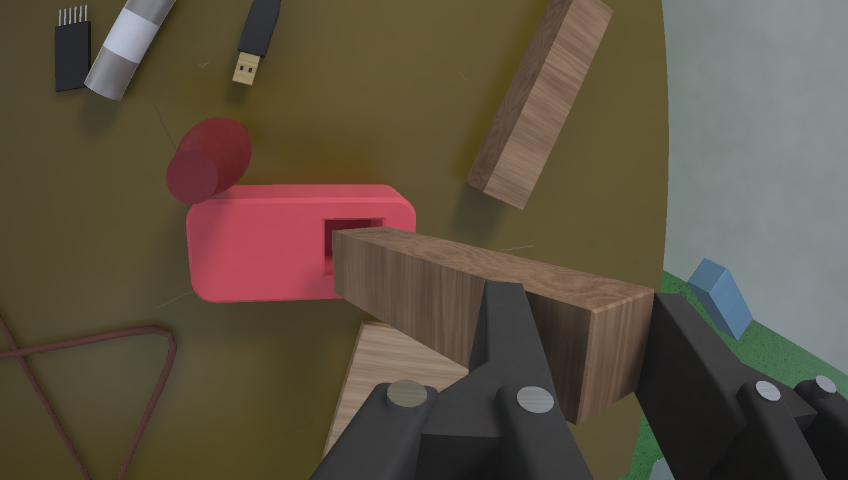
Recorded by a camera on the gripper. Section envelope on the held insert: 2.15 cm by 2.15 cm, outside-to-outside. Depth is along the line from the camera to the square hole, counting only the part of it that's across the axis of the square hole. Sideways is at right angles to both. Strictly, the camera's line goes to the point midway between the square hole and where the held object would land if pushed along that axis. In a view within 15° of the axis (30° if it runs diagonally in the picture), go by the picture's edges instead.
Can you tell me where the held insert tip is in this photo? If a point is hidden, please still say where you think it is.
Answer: (360, 258)

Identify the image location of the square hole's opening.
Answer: (353, 248)

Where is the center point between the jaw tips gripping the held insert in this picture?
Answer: (578, 331)

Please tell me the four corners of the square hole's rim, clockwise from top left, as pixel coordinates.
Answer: (324, 220), (383, 220), (380, 274), (324, 276)

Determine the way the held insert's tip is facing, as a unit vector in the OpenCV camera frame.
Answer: [-0.56, -0.14, 0.82]

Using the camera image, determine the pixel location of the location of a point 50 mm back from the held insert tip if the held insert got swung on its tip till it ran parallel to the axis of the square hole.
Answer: (393, 325)

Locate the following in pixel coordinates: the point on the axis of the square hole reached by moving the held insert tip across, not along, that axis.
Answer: (360, 263)

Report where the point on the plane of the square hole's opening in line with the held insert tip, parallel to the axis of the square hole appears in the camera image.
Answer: (353, 243)

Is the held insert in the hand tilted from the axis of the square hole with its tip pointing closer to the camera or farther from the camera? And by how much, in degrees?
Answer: farther, 1 degree

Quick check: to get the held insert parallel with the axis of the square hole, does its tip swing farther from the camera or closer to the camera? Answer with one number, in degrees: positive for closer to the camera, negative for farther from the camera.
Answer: +1

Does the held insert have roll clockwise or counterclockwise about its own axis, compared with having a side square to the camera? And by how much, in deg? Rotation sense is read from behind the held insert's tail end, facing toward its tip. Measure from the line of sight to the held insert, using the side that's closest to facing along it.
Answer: counterclockwise, 25 degrees

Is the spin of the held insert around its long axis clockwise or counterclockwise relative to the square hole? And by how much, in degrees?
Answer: 0 degrees

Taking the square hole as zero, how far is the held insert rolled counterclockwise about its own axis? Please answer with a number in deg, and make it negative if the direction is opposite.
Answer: 0

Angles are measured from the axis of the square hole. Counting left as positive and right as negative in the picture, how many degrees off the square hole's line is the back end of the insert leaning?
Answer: -19°

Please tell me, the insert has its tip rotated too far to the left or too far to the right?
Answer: Too far to the left.

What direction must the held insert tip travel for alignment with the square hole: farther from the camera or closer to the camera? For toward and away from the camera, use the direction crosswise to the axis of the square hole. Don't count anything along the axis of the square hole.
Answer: farther

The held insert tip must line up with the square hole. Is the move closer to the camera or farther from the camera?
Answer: farther
